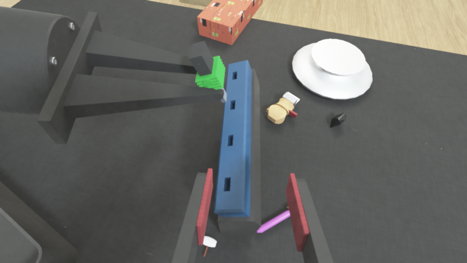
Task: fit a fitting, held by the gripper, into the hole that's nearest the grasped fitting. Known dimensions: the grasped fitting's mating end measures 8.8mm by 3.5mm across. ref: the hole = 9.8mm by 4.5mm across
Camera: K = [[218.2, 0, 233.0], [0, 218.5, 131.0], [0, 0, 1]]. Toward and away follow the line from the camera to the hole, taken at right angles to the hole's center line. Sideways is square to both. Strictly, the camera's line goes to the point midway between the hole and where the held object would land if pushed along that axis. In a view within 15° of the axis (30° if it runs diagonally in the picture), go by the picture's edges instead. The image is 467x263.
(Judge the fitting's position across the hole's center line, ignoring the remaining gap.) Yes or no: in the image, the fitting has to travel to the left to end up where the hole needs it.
No

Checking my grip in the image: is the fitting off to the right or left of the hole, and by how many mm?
Left, 3 mm
